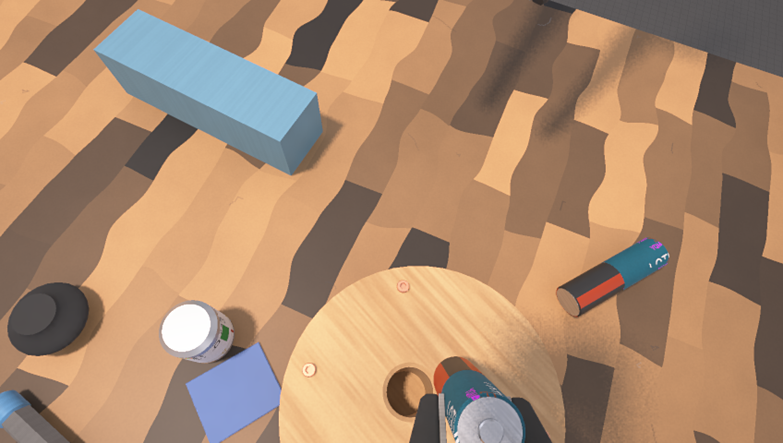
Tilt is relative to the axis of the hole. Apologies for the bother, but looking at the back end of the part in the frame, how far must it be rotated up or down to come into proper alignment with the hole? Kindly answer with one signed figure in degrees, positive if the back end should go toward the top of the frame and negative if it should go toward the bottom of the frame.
+14°

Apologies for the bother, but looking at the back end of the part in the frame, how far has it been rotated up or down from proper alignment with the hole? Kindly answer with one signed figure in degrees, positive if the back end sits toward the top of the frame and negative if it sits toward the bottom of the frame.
-14°

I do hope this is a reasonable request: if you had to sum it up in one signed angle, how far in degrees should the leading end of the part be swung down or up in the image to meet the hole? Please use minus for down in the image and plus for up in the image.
-14°

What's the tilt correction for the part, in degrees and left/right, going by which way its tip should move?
4° left

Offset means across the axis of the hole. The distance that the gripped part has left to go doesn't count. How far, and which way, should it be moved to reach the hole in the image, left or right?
13 mm left

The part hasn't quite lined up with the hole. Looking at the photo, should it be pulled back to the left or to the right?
It should be pulled back to the left.

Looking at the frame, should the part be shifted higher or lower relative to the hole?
Lower

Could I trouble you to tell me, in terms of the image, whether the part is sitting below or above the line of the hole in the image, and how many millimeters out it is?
Above, 3 mm
